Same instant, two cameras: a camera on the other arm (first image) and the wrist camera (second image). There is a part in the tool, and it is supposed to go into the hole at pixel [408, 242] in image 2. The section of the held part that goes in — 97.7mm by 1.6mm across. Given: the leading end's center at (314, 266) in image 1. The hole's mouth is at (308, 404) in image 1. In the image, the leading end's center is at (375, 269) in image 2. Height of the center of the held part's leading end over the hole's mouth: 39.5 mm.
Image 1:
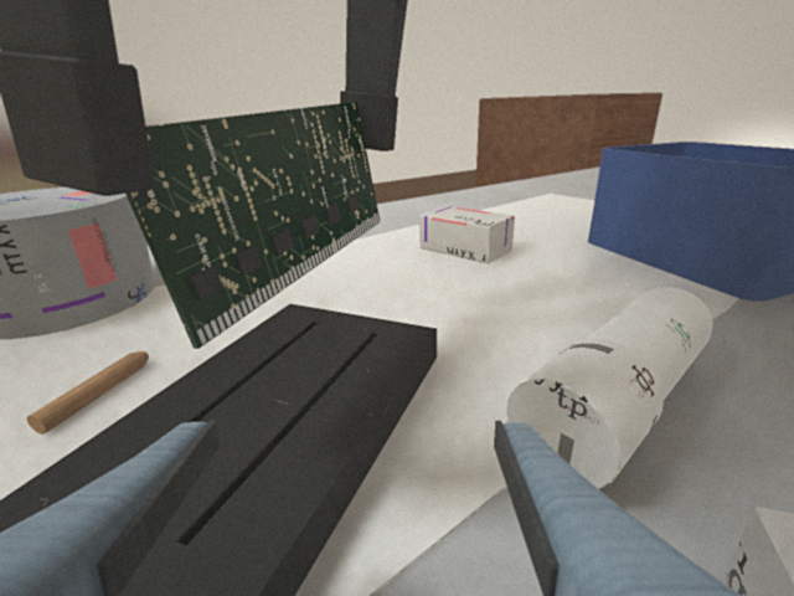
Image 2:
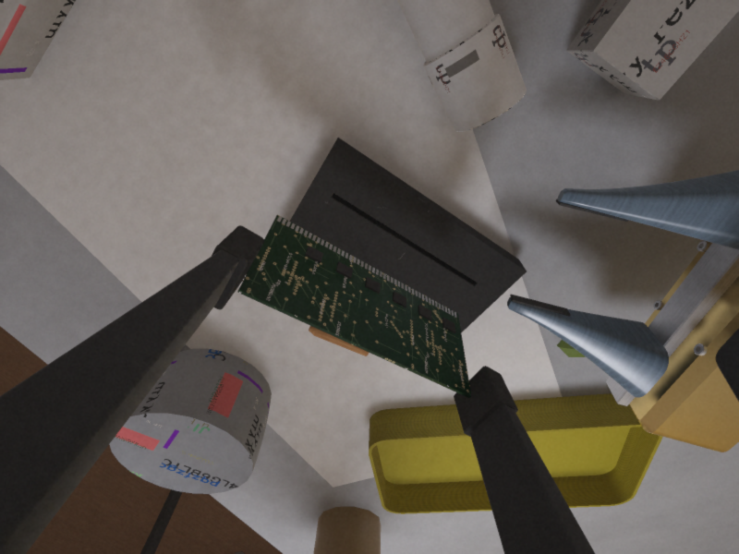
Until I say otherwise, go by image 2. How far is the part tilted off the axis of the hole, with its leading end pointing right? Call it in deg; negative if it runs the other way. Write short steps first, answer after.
Leading end at (375, 269)
30 mm back along its center line: (370, 317)
If it were straight, that would be at (373, 309)
The difference has a component of 3.8 px left
At about 2.57 px/mm, that's 3.8 / 2.57 = 1.5 mm
Its rear end leans asin(1.5 / 30) = 3° that way, so its leading end points right
=> 3

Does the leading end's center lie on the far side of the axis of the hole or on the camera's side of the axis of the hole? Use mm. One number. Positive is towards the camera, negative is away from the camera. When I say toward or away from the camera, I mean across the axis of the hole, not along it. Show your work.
Image 2: leading end at (375, 269), hole at (408, 242)
Image 1: leading end at (314, 266), hole at (308, 404)
Let g be the gap along the axis, d the offset away from image 2's camera, and s the offset to the right in image 2
s ≈ -17.6 mm
In image 2 it looks 9.7 mm out along the axis: 0.46 g + 0.88 d + 0.08 s = 9.7
In image 1 it looks 41.9 mm out along the axis: 0.79 g + 0.01 d - 0.61 s = 41.9
Solving: g = 39.6 mm, d = -8.1 mm
=> 8.1

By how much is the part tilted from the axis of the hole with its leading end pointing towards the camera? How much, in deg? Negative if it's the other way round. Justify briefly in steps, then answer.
Leading end at (375, 269)
30 mm back along its center line: (370, 317)
If it were straight, that would be at (373, 309)
The difference has a component of 8.3 px away from the camera
At about 2.03 px/mm, that's 8.3 / 2.03 = 4.1 mm
Its rear end leans asin(4.1 / 30) = 8° that way, so its leading end points towards the camera
=> 8
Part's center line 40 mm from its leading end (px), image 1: (278, 134)
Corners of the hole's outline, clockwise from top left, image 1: (371, 333), (376, 334), (192, 537), (184, 533)
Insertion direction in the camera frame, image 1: [0.03, 0.91, 0.42]
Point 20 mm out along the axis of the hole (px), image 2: (411, 260)
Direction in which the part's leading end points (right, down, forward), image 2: [0.07, -0.65, 0.76]
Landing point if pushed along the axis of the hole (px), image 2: (376, 231)
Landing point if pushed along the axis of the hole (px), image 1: (327, 370)

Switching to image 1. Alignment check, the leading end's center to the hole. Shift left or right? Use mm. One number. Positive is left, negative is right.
7.7

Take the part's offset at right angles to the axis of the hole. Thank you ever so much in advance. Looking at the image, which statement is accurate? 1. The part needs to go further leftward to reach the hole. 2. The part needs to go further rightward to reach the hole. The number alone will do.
1

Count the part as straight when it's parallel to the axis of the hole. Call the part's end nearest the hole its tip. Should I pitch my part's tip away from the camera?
Yes.

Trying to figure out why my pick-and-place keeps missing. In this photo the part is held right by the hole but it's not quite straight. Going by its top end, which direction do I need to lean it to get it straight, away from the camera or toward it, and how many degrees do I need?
Toward the camera, 3°
